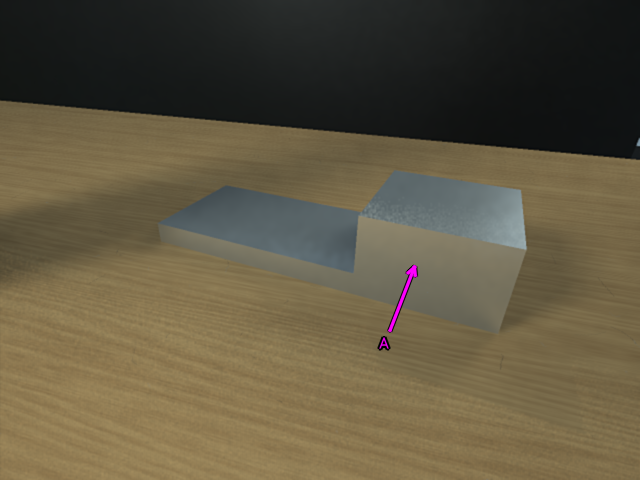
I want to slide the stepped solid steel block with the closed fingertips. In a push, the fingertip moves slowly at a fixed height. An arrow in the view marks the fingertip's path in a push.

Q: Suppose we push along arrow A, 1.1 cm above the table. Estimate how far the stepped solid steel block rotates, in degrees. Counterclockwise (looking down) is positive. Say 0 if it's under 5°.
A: 15

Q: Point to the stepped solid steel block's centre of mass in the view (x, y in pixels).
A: (377, 236)
